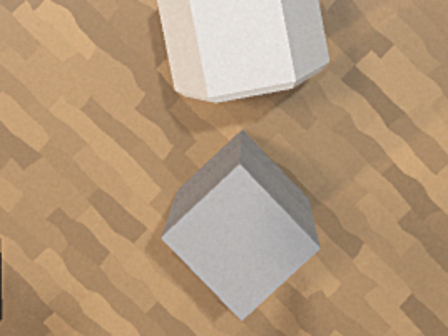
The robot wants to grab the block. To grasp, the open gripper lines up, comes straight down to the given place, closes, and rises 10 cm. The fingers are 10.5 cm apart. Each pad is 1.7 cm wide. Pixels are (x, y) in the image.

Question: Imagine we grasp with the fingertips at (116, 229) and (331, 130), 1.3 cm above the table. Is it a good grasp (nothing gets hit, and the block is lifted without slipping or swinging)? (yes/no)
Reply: yes
